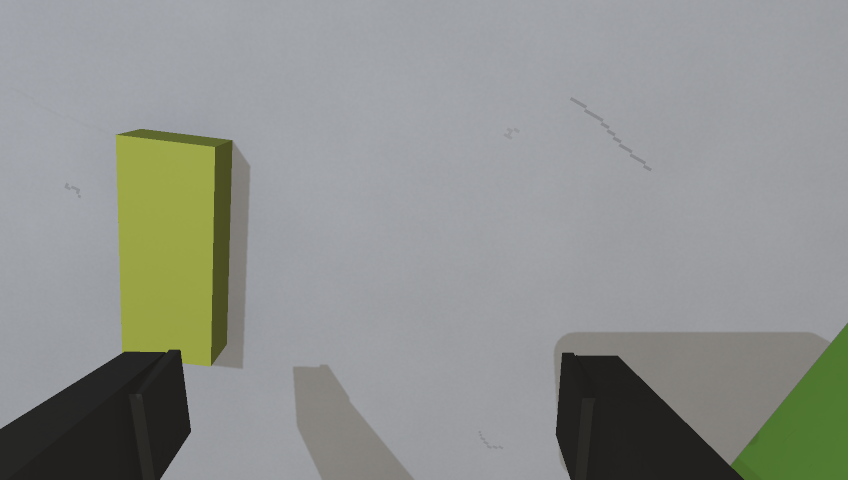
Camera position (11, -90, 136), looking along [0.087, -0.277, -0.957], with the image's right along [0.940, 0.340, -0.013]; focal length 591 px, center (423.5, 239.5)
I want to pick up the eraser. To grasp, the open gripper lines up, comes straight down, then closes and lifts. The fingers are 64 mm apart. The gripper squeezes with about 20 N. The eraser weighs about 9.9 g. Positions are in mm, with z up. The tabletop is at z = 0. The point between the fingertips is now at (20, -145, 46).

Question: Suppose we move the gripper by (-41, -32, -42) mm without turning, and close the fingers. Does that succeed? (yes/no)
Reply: yes

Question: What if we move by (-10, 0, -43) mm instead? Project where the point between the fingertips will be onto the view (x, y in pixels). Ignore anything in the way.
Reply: (351, 283)

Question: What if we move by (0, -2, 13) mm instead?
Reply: (358, 451)

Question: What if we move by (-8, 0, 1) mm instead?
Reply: (325, 381)
